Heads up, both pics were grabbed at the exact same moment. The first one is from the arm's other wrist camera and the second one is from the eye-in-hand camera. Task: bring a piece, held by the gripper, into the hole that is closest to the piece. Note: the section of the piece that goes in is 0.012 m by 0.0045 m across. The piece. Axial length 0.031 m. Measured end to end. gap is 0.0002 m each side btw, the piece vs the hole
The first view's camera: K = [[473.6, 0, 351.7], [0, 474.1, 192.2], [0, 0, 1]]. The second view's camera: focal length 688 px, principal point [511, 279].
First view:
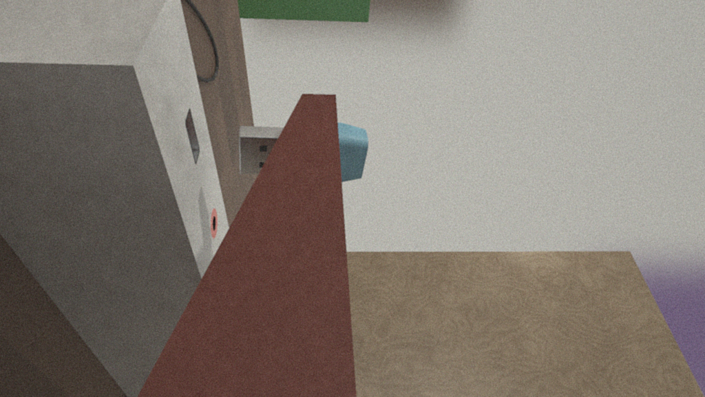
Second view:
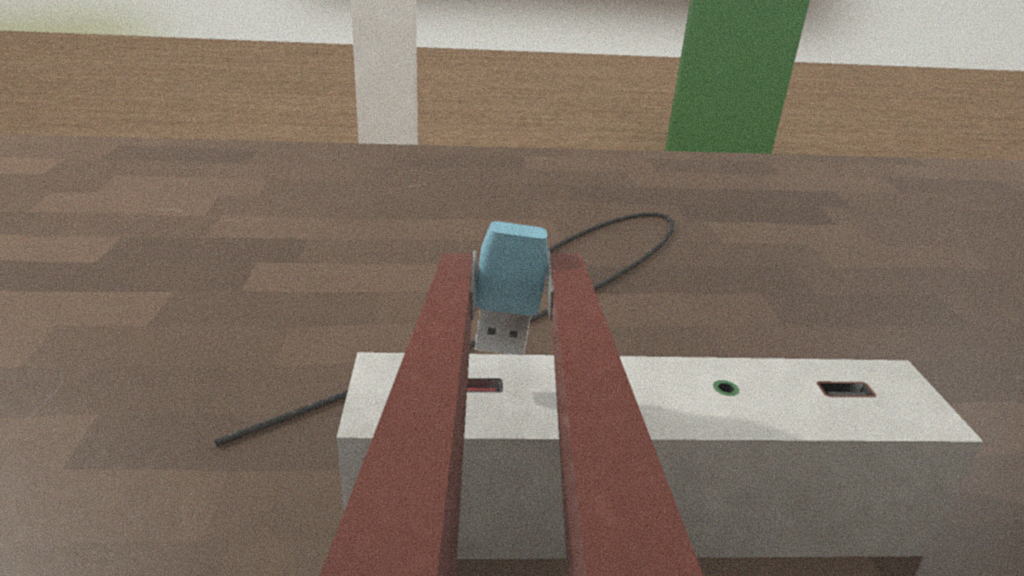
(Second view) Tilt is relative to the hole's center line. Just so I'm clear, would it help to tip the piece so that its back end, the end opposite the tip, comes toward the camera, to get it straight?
Yes
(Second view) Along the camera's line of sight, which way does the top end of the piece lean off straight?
Away from the camera
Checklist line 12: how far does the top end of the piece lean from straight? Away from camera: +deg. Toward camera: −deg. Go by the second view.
5°
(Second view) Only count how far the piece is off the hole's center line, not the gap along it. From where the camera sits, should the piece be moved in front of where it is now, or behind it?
in front
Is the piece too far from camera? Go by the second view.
Yes
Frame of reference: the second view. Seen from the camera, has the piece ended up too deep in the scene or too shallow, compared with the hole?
Too deep
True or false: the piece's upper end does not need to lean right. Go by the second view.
true
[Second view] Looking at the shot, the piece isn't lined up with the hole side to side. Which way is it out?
Right
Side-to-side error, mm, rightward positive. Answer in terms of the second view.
5.2 mm
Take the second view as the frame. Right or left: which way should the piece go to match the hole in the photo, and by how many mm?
Left, 5.2 mm
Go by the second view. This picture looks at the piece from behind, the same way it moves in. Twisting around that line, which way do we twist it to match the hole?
Counterclockwise.
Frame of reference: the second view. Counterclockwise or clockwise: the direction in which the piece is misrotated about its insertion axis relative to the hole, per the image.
clockwise
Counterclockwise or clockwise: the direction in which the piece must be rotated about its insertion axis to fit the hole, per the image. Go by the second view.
counterclockwise
